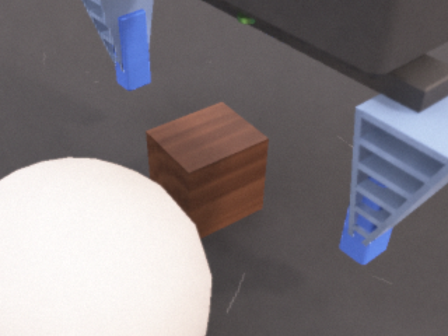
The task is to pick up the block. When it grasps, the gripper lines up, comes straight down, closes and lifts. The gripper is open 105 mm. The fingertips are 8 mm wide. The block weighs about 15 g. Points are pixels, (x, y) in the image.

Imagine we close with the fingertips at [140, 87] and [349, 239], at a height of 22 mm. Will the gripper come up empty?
No
